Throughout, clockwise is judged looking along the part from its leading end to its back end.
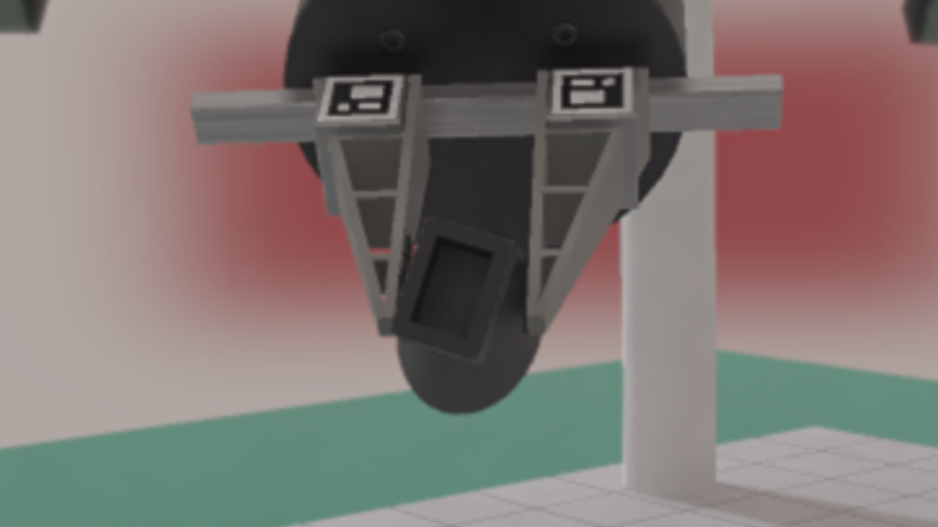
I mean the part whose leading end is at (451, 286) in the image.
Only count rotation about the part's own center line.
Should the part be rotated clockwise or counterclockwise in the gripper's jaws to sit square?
counterclockwise
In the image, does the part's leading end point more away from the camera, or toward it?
toward
